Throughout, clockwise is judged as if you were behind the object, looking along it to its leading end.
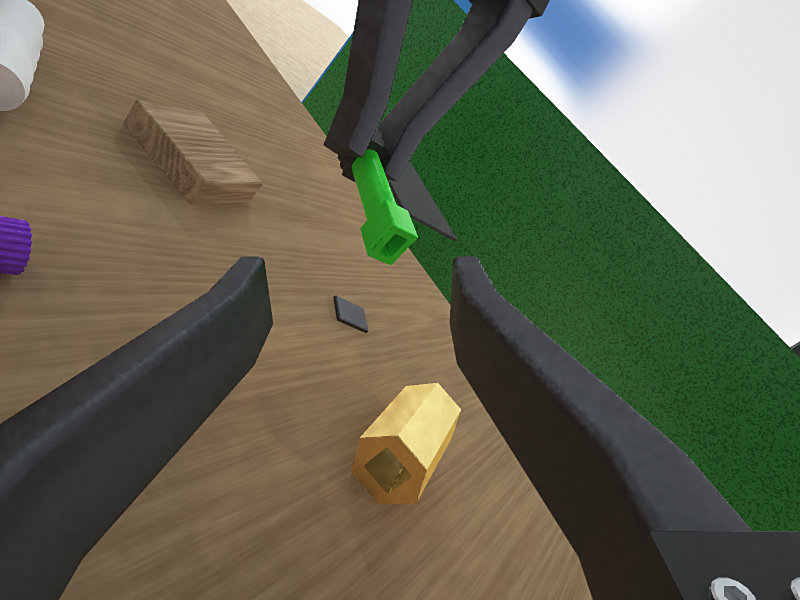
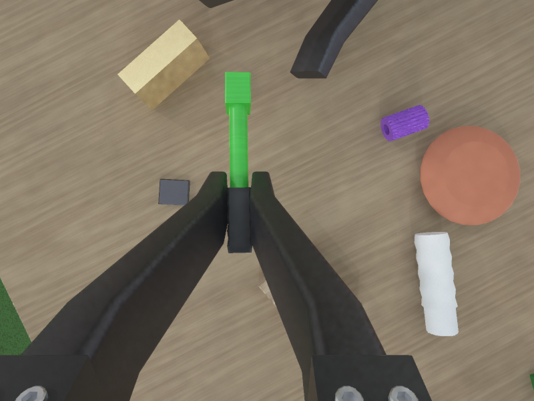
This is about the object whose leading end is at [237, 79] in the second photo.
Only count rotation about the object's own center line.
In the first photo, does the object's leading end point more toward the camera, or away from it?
Toward

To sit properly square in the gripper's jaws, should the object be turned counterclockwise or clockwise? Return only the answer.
Counterclockwise

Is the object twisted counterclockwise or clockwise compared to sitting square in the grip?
Clockwise
